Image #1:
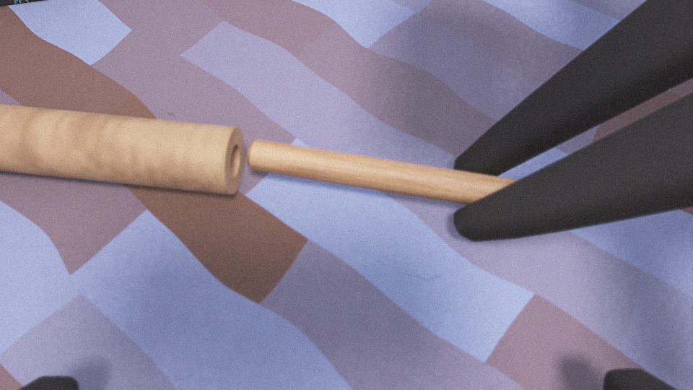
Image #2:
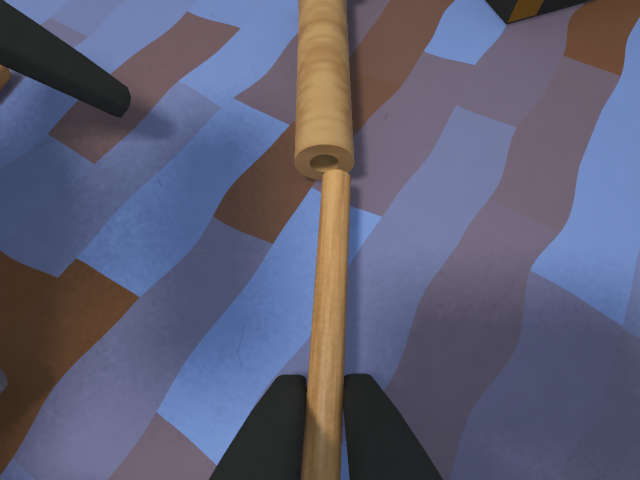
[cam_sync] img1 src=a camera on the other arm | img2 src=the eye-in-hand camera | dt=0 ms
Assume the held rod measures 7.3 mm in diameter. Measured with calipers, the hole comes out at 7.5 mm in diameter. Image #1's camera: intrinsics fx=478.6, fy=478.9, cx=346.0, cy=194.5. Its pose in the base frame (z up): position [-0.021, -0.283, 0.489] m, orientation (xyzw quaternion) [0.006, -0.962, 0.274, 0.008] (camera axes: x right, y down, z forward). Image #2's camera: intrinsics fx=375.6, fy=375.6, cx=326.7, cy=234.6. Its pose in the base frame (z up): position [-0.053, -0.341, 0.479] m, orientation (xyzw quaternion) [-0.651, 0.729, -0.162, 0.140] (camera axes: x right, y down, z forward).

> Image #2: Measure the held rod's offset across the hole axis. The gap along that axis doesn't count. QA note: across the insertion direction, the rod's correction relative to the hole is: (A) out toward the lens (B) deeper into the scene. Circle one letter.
A
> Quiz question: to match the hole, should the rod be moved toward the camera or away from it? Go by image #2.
Toward it
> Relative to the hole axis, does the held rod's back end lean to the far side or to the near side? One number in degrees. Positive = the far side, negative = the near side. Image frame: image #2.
0
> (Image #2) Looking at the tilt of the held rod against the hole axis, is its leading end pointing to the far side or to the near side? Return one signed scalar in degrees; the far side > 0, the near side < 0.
0
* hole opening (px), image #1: (235, 161)
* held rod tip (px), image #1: (250, 153)
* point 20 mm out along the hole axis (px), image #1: (322, 169)
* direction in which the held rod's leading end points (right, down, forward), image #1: [-0.98, -0.16, 0.08]
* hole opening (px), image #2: (324, 163)
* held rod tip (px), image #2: (336, 174)
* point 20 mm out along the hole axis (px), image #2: (325, 234)
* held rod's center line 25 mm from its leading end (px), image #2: (331, 266)
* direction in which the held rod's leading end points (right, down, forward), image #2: [0.06, -0.91, 0.42]
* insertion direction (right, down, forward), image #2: [-0.01, -0.91, 0.42]
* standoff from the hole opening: 2.7 mm
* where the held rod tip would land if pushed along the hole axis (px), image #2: (336, 165)
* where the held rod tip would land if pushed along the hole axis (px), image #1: (239, 152)
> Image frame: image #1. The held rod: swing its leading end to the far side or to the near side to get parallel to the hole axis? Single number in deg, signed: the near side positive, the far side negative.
2
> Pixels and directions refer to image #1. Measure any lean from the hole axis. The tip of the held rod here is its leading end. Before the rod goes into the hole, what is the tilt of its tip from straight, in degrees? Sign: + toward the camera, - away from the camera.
-2°
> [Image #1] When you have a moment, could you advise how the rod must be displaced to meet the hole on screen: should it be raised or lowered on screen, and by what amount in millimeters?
Lowered, 2.0 mm
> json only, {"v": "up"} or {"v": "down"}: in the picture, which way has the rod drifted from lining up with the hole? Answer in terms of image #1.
{"v": "up"}
